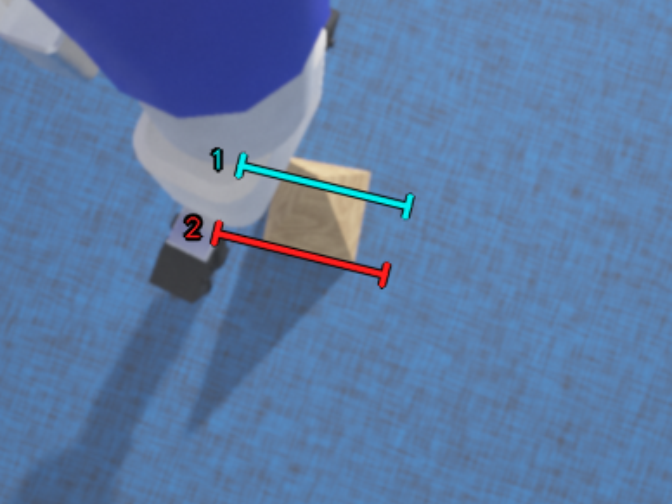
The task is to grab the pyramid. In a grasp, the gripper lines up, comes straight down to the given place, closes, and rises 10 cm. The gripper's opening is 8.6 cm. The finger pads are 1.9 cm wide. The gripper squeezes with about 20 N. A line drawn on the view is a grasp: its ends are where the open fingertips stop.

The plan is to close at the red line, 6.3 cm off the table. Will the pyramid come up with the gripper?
No.
